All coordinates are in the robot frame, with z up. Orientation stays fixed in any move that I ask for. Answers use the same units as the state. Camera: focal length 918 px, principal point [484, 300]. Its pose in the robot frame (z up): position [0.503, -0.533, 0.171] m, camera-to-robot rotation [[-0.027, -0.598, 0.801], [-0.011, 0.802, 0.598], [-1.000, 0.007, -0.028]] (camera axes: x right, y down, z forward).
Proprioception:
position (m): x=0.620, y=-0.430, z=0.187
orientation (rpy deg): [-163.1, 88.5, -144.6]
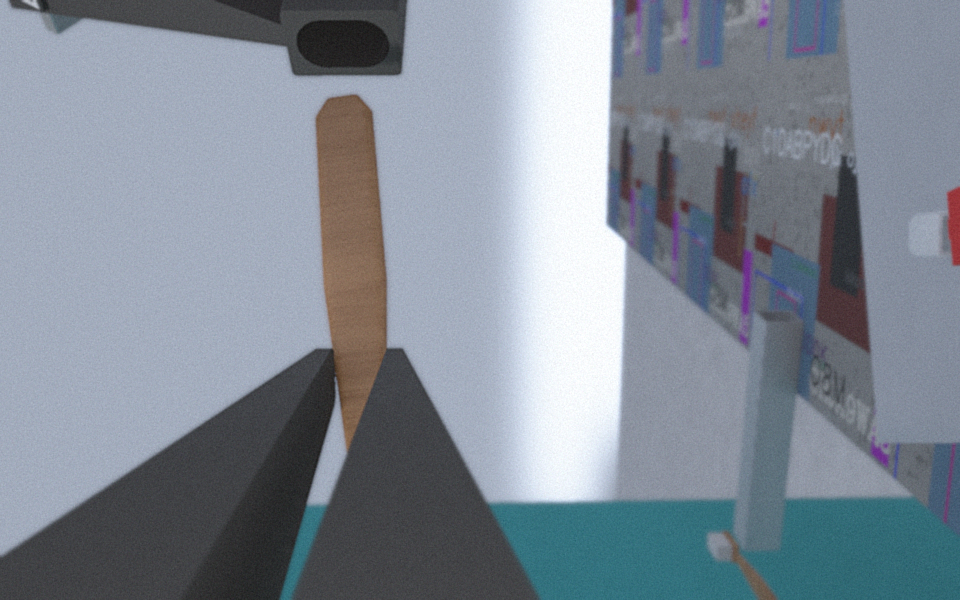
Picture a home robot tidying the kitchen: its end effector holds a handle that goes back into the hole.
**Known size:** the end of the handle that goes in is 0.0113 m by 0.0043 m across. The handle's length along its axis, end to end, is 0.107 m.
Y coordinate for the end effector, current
-0.430 m
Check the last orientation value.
[-163.1, 88.5, -144.6]
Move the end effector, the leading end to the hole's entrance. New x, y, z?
x=0.629, y=-0.438, z=0.187
